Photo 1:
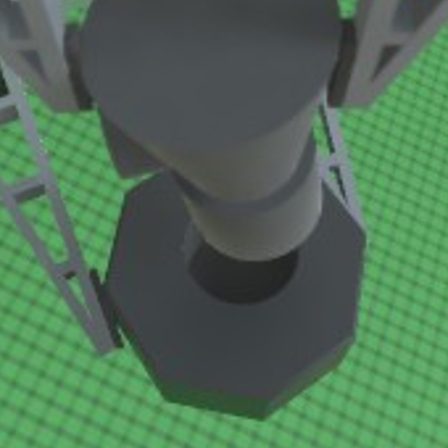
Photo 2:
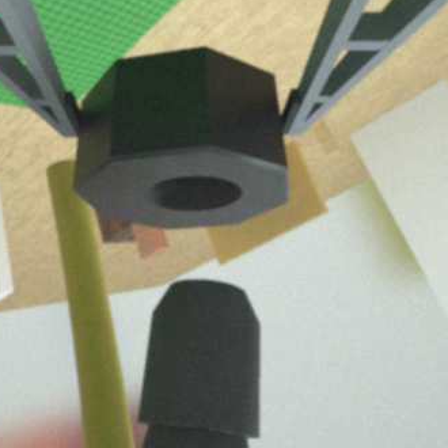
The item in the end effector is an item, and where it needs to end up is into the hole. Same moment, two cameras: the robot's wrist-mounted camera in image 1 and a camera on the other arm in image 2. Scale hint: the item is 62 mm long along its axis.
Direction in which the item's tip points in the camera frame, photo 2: [0.11, -0.81, 0.58]
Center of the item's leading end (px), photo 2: (207,291)
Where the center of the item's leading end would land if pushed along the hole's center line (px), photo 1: (255,247)
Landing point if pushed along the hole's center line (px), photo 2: (203,196)
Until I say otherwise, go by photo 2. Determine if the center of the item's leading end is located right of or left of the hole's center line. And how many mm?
Right, 2.5 mm
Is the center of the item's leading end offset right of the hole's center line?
Yes
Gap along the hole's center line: 23.1 mm
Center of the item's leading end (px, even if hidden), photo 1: (259,210)
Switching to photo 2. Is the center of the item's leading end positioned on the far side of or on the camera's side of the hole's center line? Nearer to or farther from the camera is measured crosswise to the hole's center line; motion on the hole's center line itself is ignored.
Far side
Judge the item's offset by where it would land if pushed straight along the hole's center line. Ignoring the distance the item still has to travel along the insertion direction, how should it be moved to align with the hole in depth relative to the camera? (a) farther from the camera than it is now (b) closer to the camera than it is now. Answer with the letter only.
b
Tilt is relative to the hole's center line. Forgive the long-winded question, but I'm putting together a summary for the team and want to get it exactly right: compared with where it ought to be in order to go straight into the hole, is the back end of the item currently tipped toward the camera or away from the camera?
Toward
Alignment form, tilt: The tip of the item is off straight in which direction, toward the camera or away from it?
The tip is off straight by 6° away from the camera.
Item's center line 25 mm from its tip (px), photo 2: (198,417)
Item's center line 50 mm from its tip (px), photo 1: (220,77)
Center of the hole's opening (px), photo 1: (241,246)
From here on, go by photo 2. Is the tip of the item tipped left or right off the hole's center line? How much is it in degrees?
Right, 7°
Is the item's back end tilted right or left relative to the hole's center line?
Left
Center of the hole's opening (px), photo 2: (193,195)
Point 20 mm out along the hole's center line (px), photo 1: (244,214)
